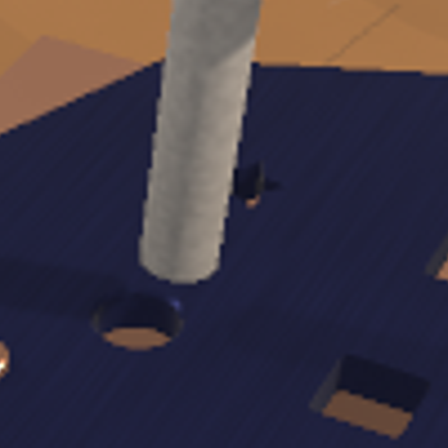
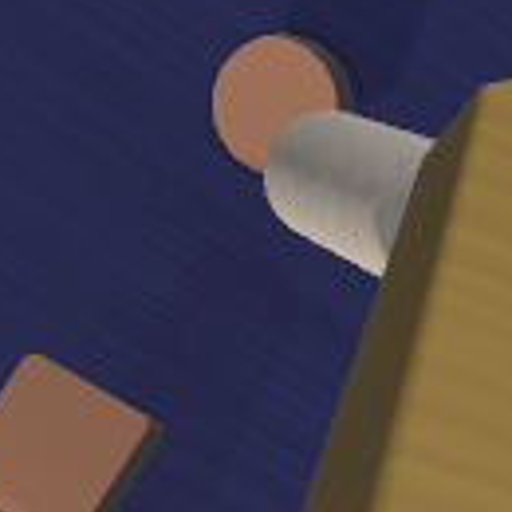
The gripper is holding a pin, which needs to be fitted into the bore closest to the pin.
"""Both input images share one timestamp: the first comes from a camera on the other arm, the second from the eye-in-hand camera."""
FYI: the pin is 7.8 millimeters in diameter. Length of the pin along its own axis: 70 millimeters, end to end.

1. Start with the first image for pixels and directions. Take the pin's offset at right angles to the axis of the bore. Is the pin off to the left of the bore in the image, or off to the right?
It's off to the right.
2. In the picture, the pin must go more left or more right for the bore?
More left
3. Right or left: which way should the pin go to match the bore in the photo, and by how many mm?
Left, 3.8 mm
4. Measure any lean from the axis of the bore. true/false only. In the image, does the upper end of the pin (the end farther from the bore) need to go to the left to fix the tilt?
true
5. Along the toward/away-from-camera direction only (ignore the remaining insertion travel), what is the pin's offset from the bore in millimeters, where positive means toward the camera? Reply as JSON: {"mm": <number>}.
{"mm": -1.7}
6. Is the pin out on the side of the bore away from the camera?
Yes
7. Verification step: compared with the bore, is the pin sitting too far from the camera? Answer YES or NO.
YES
